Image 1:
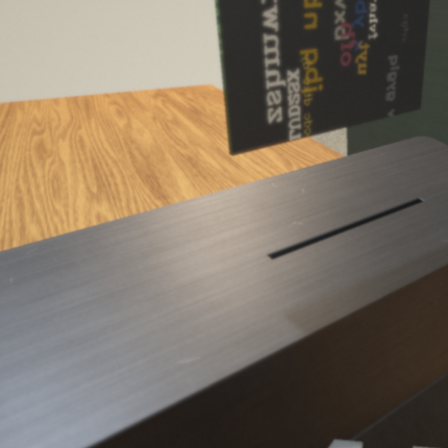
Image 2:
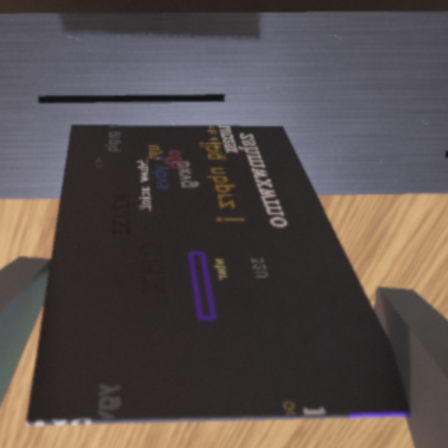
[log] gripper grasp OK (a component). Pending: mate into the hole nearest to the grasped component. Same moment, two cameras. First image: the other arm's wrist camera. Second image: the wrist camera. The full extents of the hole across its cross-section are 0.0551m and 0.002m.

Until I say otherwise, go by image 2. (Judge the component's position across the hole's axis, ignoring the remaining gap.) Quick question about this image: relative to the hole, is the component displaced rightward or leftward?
It's displaced rightward.
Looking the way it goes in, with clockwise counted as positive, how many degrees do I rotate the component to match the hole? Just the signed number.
-2
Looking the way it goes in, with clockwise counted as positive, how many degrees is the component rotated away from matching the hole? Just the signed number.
+2
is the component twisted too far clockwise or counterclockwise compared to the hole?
clockwise
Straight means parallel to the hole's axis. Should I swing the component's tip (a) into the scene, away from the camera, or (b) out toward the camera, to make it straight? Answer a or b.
a
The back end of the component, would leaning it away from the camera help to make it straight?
No
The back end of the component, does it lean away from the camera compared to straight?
Yes
